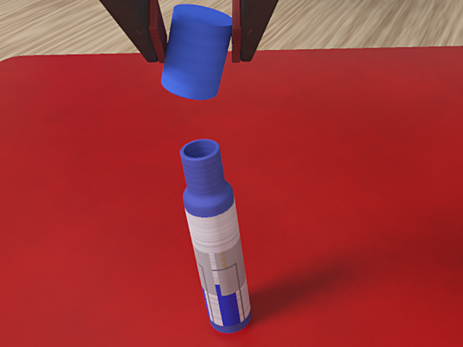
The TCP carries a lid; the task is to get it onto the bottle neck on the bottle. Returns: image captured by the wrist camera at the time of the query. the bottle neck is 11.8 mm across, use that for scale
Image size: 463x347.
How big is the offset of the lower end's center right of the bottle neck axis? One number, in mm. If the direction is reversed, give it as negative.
0.3

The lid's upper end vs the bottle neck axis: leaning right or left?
Right

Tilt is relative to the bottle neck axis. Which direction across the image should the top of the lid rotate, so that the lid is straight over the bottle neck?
Left

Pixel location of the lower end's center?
(189, 87)

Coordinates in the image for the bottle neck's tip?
(199, 148)

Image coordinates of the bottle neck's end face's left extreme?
(180, 152)

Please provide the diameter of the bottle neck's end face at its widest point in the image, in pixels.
40 px

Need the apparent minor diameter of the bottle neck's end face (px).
20 px

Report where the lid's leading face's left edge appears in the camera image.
(161, 82)

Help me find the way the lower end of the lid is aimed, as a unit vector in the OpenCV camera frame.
[-0.23, 0.82, 0.53]

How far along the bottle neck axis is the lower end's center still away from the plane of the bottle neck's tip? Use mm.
20.2 mm

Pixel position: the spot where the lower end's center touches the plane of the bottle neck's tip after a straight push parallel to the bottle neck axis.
(201, 150)
